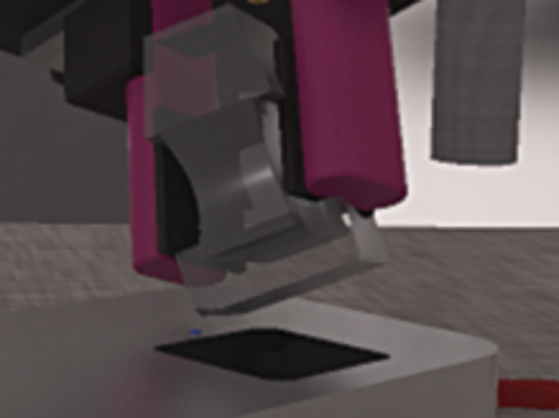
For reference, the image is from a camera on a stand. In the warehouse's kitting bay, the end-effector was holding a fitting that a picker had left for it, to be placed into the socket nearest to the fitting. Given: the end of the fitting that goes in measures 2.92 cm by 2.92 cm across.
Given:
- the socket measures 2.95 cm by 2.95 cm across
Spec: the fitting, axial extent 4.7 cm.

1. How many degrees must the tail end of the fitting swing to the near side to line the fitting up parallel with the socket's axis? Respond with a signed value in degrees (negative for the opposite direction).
16

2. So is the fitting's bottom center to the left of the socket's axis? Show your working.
Bottom at (296, 289), socket at (272, 352)
Gap along the axis ≈ 8.8 mm
Pushed straight in, it lands at (294, 341)
Its miss has a component of 21.3 px right
Scale that way ≈ 6.06 px/mm
Offset = 21.3 / 6.06 = 3.5 mm
=> No

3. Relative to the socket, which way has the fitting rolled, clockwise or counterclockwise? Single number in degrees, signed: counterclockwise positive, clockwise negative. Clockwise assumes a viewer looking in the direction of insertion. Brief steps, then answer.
Across its bottom, its midline runs from (221, 315) to (373, 262)
Matched to the socket, that would run from (241, 312) to (355, 264)
So it's rolled about 28° counterclockwise
=> 28

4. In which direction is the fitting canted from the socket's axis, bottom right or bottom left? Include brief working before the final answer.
Bottom at (296, 289)
30 mm back along its center line: (240, 122)
If it were straight, that would be at (304, 111)
The difference has a component of 63.5 px left
At about 5.94 px/mm, that's 63.5 / 5.94 = 10.7 mm
Its tail end leans asin(10.7 / 30) = 21° that way, so its bottom points right
=> Right

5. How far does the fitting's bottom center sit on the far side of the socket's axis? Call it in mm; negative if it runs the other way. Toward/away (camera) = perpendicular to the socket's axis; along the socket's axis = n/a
9.2

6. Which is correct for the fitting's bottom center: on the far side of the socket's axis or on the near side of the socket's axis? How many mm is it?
9.2 mm to the far side

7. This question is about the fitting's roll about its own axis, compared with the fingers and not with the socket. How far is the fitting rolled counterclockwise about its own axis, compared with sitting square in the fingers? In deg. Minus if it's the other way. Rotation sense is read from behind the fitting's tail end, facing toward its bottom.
28

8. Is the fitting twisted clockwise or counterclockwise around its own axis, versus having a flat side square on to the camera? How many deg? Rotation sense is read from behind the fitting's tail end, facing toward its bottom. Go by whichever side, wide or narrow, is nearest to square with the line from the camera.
14° clockwise

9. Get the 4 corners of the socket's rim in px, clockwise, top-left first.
(144, 348), (266, 325), (400, 356), (279, 384)

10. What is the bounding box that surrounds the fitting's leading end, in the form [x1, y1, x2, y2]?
[196, 260, 389, 317]

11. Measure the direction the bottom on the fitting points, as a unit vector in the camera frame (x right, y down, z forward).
[0.31, 0.93, -0.19]
